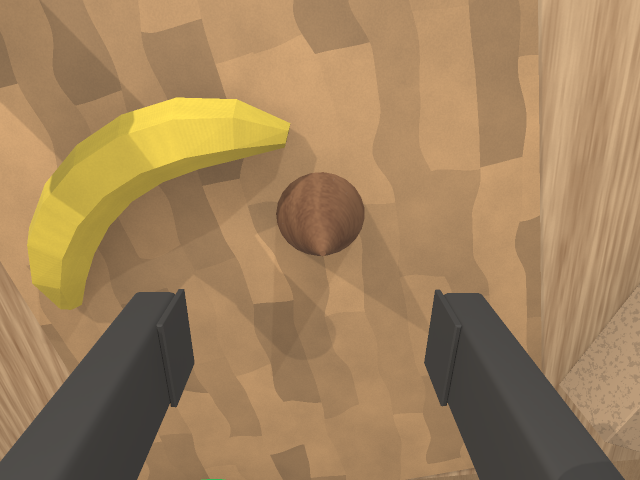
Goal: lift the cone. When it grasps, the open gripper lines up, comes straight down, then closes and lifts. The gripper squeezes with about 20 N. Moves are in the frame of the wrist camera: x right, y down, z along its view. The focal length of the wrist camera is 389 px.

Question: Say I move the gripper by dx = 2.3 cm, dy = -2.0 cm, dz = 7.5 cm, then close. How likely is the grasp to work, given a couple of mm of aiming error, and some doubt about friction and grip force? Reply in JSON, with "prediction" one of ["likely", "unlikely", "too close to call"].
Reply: {"prediction": "likely"}

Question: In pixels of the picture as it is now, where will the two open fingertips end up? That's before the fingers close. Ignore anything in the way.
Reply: (293, 247) and (432, 248)

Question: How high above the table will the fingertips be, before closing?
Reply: 3.3 cm

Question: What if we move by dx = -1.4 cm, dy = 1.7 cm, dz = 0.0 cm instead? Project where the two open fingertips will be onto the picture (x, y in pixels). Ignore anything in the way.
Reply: (138, 390) and (378, 389)

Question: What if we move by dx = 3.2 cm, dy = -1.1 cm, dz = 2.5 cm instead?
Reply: (313, 275) and (504, 276)

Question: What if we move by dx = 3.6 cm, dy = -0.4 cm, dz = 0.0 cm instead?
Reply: (323, 310) and (560, 311)

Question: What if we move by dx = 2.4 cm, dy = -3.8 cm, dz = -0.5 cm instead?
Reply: (278, 179) and (529, 182)

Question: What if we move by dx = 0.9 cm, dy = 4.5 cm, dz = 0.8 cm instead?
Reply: (230, 477) and (453, 476)

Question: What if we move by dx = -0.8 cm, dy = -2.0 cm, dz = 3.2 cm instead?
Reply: (199, 248) and (382, 249)

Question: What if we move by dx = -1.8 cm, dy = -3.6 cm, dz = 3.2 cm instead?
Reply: (169, 203) and (353, 204)
